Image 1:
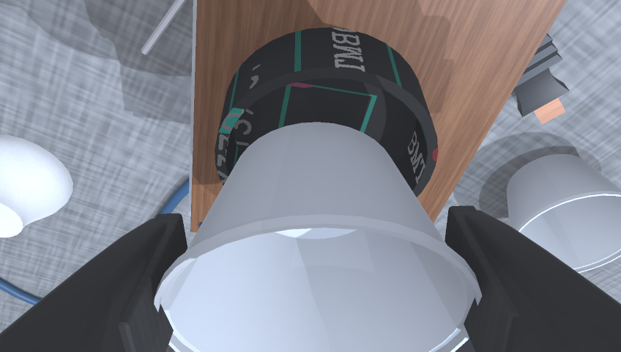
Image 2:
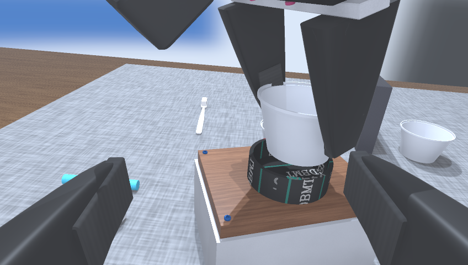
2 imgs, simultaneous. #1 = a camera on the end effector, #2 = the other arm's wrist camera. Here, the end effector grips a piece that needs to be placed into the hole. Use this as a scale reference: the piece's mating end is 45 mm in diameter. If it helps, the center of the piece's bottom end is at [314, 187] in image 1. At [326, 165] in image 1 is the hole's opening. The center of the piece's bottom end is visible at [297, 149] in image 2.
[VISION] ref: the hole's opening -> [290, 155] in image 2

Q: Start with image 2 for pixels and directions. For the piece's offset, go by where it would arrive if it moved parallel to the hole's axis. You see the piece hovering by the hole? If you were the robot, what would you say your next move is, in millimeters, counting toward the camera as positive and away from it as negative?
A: -0.8 mm

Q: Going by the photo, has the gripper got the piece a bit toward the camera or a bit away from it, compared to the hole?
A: A bit toward the camera, 0.8 mm.

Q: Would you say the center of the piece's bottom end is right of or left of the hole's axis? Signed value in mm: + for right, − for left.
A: 4.2

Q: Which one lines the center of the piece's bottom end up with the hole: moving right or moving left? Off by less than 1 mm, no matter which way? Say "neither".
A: left
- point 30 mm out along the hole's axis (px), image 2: [297, 118]
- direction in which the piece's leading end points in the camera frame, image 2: [-0.06, 0.89, 0.44]
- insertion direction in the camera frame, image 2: [-0.06, 0.89, 0.44]
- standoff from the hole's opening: 6.3 mm
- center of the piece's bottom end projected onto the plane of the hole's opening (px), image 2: [296, 157]
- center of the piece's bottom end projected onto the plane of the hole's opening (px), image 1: [314, 171]

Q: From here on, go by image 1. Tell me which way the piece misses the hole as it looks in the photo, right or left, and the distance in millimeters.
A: Left, 3.5 millimeters

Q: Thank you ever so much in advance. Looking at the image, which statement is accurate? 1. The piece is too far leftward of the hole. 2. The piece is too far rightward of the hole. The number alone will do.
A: 1
